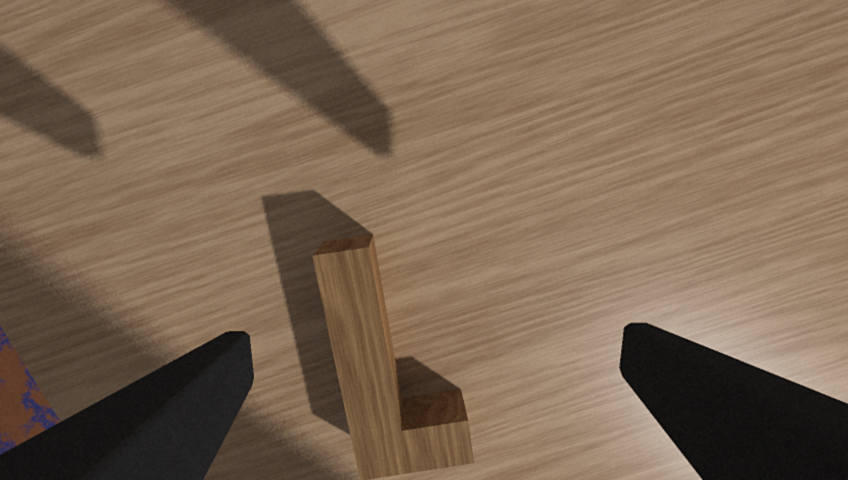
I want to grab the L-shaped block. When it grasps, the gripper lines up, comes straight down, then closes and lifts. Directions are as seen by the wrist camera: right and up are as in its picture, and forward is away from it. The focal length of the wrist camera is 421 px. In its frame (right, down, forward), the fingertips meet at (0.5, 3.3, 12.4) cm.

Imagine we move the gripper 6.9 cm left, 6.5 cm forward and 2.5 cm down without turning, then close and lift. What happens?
It's held firmly, and lifts cleanly.

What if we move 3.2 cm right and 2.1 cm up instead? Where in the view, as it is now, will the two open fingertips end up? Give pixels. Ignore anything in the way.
(361, 284) and (726, 278)
